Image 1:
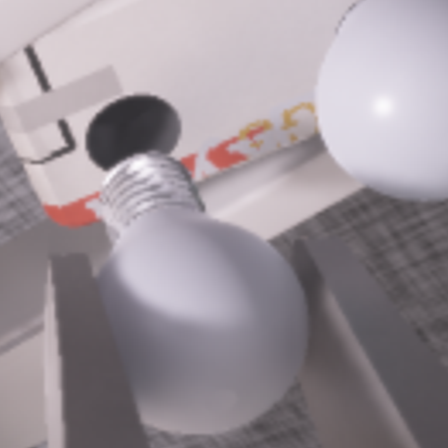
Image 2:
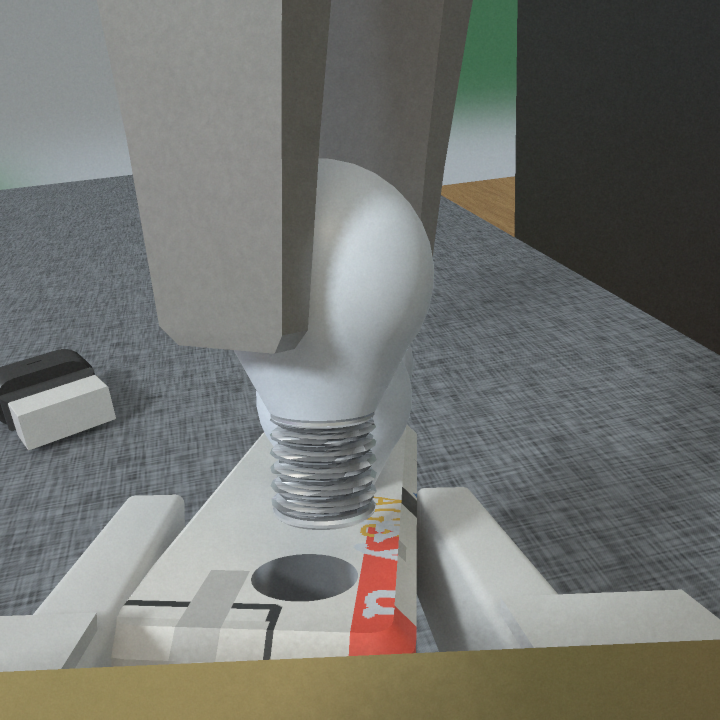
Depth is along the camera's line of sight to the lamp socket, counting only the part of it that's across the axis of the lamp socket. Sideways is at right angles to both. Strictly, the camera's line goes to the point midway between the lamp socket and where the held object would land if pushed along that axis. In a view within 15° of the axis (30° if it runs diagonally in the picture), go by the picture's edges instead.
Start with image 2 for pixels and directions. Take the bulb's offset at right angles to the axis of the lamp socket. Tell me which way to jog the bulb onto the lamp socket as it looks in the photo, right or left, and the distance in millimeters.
Left, 2.4 millimeters
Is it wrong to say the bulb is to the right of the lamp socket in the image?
No
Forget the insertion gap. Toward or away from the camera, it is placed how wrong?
Too much toward the camera
